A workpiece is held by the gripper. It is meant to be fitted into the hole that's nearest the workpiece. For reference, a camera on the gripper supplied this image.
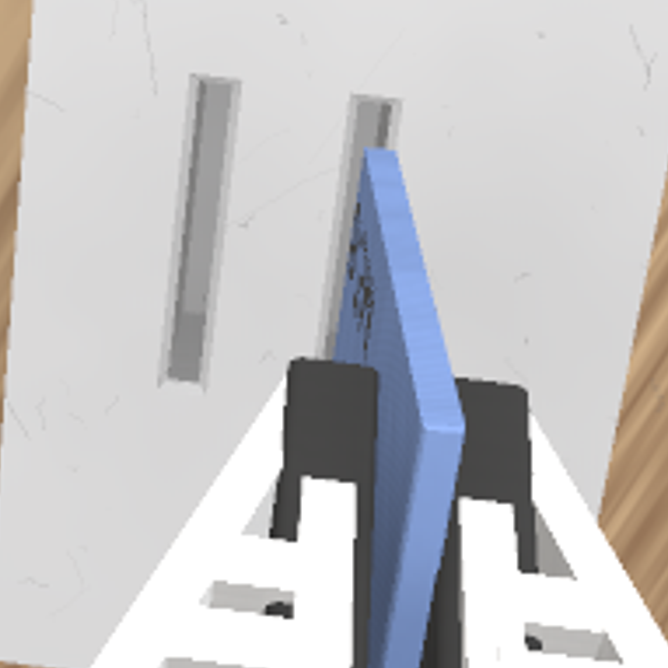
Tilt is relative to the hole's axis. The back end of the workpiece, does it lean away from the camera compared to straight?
Yes
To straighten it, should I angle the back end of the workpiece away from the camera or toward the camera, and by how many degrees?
Toward the camera, 5 degrees
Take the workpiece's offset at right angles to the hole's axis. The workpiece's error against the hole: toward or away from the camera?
Toward
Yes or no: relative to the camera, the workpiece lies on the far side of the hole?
No
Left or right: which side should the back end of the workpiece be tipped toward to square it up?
Left
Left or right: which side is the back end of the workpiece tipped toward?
Right
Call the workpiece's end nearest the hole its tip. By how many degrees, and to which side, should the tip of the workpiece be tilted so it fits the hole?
4° to the right
